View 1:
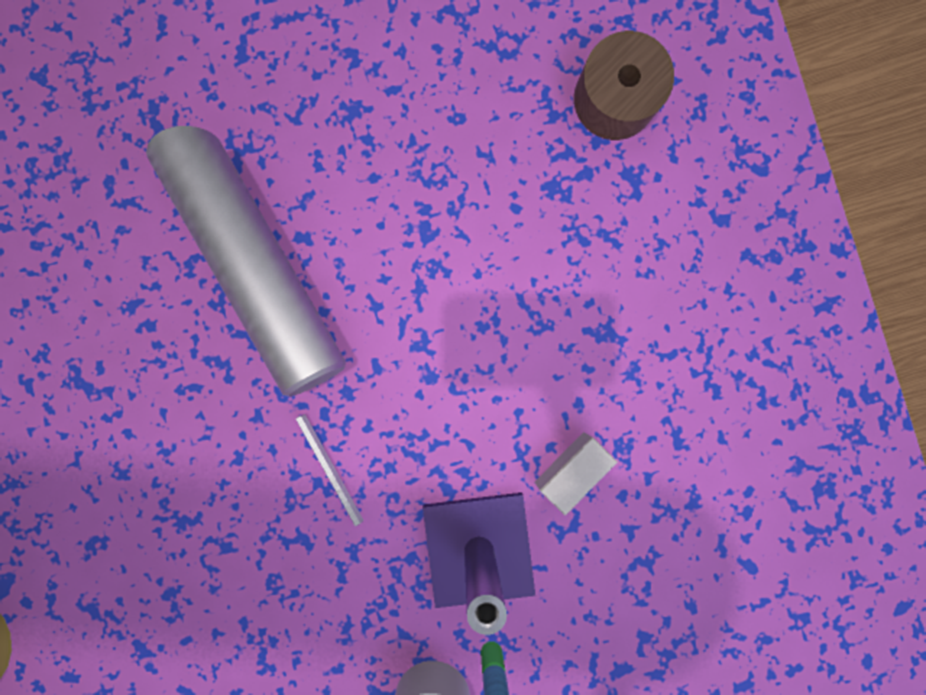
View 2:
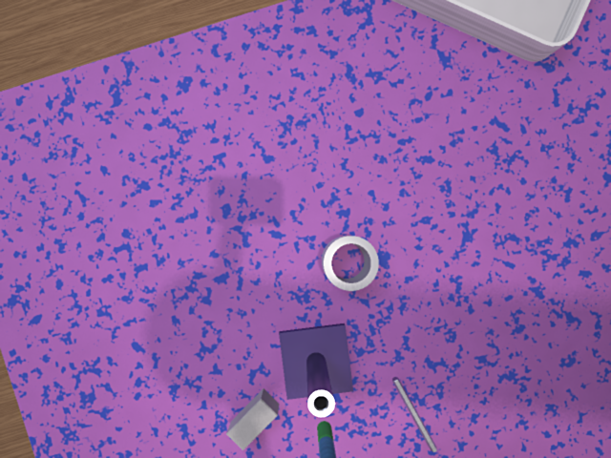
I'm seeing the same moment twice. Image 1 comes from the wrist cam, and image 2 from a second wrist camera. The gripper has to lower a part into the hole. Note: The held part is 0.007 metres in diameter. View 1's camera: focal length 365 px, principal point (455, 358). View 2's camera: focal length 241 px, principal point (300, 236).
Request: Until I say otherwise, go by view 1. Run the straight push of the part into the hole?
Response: Yes. It's lined up and straight, so push it straight in.
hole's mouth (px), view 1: (486, 614)
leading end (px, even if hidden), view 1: (491, 649)
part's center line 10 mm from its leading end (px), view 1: (494, 676)
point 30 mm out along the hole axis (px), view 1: (495, 689)
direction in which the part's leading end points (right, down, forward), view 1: [0.00, 0.00, 1.00]
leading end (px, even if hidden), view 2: (324, 426)
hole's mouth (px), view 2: (321, 403)
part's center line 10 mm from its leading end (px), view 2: (326, 444)
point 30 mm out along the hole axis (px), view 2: (327, 452)
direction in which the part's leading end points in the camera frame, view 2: [0.00, 0.00, 1.00]
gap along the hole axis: 16.0 mm
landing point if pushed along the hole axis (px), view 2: (321, 403)
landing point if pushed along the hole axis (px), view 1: (486, 614)
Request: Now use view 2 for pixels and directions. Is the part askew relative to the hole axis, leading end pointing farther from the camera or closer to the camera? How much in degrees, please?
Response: 0.0°
